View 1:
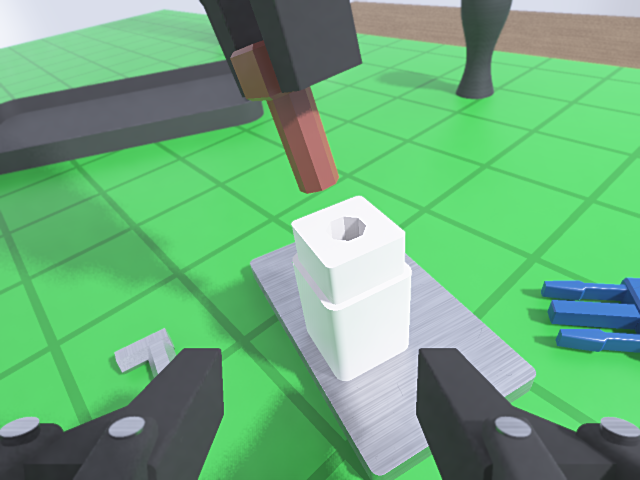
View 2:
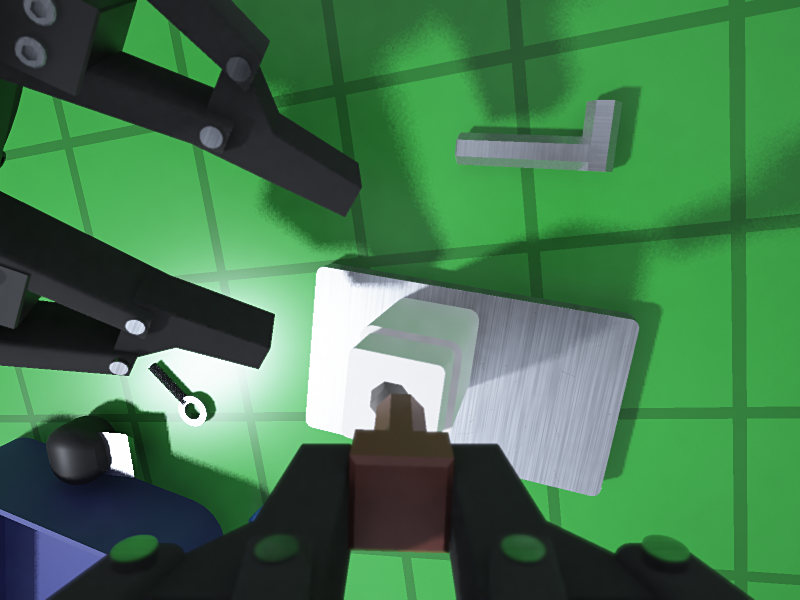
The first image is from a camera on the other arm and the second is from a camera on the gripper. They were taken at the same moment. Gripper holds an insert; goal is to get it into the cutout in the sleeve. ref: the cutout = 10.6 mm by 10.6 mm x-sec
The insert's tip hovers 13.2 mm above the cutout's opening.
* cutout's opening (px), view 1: [346, 228]
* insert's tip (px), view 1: [319, 184]
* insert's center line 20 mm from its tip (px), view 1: [294, 110]
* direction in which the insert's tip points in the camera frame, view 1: [0.31, 0.84, 0.45]
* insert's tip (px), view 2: [400, 416]
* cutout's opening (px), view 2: [390, 402]
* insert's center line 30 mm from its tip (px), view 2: [400, 486]
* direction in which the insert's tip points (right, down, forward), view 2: [0.00, -0.16, 0.99]
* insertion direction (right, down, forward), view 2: [0.26, -0.22, 0.94]
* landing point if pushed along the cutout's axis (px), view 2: [414, 393]
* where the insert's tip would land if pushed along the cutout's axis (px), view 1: [324, 223]
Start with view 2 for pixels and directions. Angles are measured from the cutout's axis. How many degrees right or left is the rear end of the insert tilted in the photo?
15° right.
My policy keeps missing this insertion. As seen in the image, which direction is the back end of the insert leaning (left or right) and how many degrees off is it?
Right, 15 degrees
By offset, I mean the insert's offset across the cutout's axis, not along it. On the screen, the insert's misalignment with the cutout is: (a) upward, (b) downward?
(a) upward
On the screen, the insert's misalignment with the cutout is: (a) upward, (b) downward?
(a) upward
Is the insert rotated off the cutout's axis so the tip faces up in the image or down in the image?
down
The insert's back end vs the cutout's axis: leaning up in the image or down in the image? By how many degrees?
up, 4°
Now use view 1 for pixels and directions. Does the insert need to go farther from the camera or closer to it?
Closer to the camera, by 3.4 mm.
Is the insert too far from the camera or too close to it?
Too far from the camera, by 3.4 mm.
